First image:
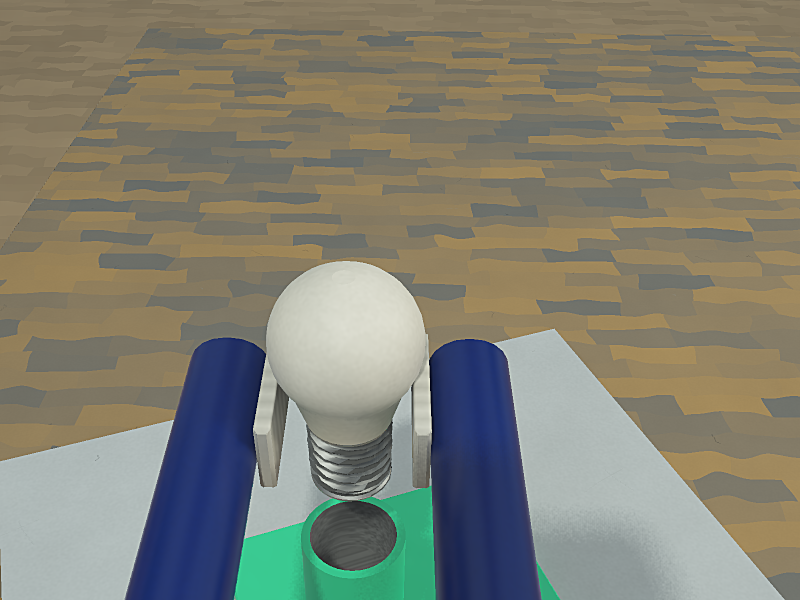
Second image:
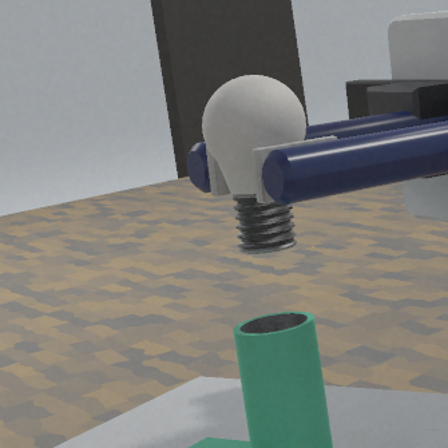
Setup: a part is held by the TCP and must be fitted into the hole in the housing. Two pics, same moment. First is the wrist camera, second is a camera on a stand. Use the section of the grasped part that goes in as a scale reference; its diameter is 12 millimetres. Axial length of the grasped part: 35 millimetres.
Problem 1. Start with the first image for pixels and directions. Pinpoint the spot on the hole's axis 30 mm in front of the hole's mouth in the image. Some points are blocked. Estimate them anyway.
(350, 390)
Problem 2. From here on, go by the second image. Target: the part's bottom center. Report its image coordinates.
(268, 247)
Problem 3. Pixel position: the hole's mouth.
(273, 323)
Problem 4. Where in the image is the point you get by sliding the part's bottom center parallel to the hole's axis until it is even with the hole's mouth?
(278, 321)
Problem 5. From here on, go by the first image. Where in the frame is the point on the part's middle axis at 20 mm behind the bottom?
(347, 368)
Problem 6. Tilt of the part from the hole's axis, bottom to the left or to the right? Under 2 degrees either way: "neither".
neither
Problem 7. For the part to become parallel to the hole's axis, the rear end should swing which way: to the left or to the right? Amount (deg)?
1 degree right
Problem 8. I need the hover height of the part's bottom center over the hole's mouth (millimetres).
15.4
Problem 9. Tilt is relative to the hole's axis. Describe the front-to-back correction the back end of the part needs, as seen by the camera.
Leaning away from the camera
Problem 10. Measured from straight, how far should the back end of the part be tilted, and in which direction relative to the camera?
2°, away from the camera
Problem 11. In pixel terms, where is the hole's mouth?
(353, 534)
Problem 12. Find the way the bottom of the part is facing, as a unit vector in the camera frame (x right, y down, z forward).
[0.00, 0.79, 0.62]
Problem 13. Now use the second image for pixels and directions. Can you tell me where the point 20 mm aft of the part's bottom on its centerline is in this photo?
(257, 149)
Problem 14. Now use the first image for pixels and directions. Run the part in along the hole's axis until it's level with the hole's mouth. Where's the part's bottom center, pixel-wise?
(352, 540)
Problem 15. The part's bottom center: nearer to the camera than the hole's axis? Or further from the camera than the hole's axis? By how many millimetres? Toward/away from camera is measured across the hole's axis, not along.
1.1 mm nearer
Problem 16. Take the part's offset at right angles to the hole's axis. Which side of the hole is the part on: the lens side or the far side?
the lens side
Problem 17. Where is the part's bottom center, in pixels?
(351, 471)
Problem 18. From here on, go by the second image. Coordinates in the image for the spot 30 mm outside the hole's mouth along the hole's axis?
(252, 178)
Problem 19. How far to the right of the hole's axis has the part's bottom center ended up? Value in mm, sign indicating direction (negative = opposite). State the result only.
1.0
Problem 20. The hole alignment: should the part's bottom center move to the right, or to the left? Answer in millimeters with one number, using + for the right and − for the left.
-1.0
